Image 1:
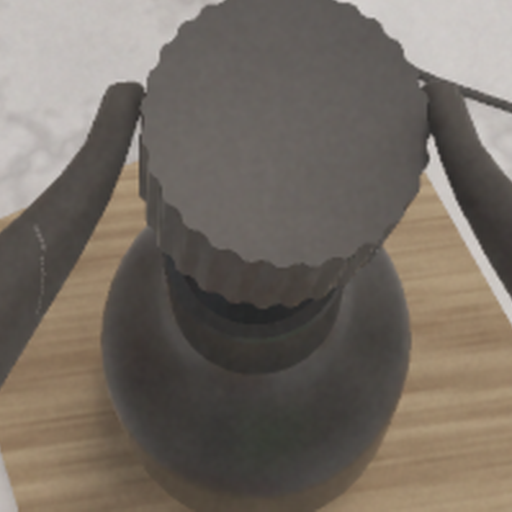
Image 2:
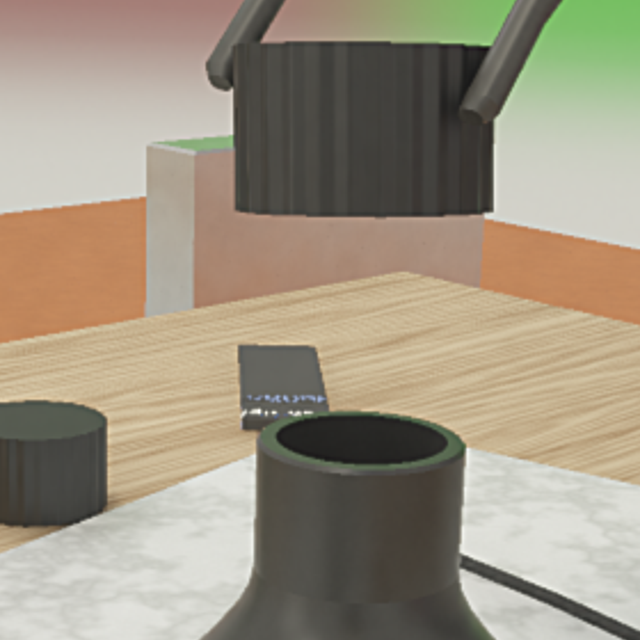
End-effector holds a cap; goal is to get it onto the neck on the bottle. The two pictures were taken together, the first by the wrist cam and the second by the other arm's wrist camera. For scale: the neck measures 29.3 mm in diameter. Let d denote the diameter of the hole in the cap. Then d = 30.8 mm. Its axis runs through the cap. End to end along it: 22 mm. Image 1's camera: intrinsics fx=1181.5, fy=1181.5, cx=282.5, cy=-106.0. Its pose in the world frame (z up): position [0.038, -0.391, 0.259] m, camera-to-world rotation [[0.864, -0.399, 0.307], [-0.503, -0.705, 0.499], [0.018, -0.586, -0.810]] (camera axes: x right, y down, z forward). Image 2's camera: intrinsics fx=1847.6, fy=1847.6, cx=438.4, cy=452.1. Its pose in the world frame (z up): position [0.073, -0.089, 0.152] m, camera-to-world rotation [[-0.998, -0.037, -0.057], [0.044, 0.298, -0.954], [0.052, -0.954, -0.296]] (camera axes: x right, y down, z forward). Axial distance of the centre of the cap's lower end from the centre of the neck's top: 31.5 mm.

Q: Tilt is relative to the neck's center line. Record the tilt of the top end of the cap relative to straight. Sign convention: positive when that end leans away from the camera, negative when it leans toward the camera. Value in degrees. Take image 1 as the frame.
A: -5°
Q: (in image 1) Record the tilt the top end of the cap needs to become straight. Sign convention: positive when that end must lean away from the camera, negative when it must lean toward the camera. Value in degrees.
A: 5°
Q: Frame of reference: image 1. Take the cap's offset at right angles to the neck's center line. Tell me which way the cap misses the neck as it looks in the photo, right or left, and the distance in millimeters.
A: Right, 1.7 millimeters
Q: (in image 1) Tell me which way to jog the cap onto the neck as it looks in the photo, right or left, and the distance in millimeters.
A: Left, 1.7 millimeters
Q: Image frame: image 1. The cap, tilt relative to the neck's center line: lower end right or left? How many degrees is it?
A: left, 6 degrees
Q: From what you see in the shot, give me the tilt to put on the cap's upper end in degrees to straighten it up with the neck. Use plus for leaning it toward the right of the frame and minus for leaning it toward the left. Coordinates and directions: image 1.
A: -6°
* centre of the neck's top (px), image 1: (256,246)
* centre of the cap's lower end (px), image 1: (268,173)
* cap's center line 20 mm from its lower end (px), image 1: (286,122)
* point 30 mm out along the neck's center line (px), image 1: (256,170)
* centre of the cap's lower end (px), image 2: (364,211)
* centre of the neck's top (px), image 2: (361,438)
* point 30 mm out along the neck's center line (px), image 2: (370,225)
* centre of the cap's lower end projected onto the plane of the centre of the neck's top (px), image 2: (355,434)
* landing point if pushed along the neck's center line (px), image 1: (267,253)
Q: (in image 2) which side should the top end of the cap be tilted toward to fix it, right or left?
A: right
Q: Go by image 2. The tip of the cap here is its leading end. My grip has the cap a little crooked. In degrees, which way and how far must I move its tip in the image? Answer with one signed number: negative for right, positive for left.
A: 2°
